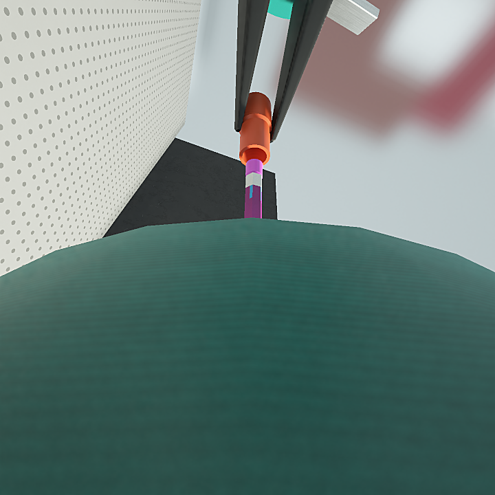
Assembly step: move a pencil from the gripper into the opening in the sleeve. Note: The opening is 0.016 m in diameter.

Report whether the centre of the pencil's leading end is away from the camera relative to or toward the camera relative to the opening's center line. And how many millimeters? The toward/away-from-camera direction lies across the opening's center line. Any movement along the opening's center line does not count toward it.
0.0 mm
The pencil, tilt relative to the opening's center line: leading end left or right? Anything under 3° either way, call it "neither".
neither
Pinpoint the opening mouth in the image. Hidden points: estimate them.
(254, 156)
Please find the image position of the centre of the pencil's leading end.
(254, 163)
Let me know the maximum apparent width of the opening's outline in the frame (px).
24
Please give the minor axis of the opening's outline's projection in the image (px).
18
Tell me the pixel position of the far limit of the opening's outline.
(254, 165)
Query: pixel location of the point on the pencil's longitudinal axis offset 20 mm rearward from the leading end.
(253, 189)
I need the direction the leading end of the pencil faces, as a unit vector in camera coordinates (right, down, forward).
[0.03, -0.93, 0.37]
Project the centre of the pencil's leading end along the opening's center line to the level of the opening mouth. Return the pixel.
(254, 156)
